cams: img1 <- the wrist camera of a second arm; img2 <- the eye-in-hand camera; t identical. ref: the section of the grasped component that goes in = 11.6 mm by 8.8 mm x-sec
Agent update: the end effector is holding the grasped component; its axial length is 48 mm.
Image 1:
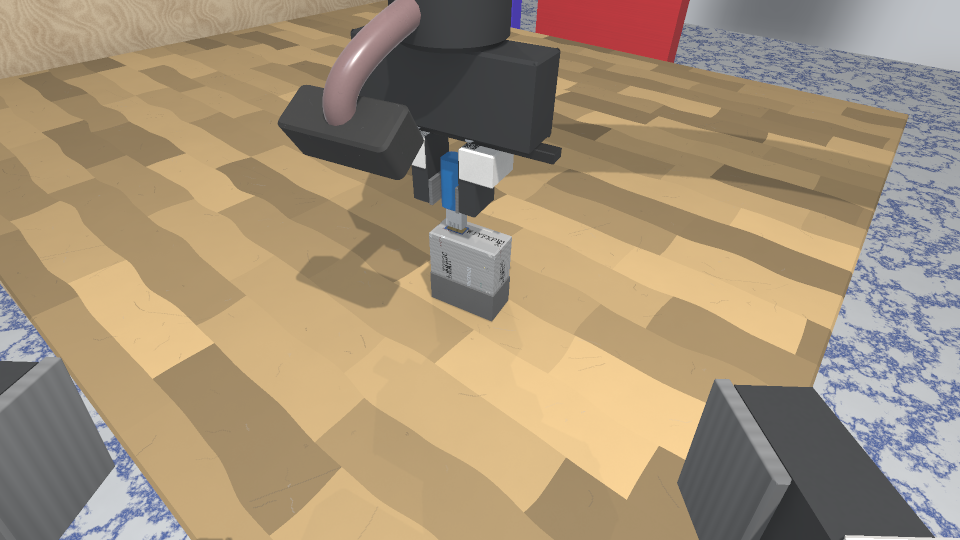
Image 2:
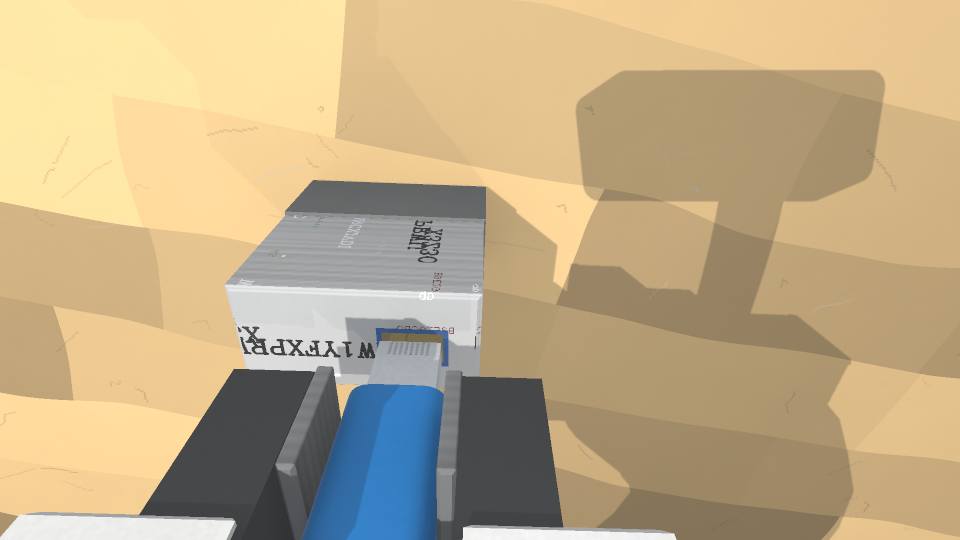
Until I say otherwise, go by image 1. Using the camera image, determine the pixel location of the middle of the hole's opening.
[456, 228]

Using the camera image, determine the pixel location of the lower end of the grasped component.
[456, 225]

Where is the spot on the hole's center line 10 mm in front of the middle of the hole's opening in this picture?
[456, 215]

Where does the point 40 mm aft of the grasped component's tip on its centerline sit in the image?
[455, 169]

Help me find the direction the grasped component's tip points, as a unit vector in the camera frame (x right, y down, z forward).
[-0.02, 0.78, 0.63]

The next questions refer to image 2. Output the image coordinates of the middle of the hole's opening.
[412, 347]

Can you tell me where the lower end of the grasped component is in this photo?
[411, 354]

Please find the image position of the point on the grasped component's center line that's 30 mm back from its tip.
[383, 493]

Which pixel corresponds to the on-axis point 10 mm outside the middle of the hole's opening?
[405, 382]

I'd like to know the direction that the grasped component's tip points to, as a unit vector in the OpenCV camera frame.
[0.01, -0.50, 0.87]

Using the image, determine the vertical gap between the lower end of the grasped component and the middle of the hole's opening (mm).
2.3 mm

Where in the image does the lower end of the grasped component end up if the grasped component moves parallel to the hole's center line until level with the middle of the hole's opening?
[412, 347]

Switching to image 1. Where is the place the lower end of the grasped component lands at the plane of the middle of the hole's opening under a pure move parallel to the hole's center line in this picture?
[456, 228]
